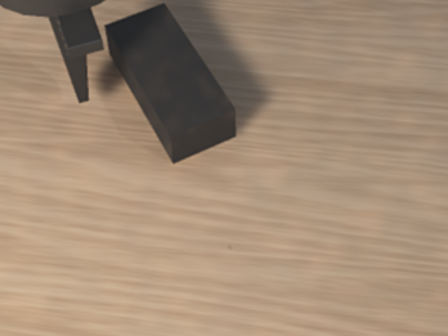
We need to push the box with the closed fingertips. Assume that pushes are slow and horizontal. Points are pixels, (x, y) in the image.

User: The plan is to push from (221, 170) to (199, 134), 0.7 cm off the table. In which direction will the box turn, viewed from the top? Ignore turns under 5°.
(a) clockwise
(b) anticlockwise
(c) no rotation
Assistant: c
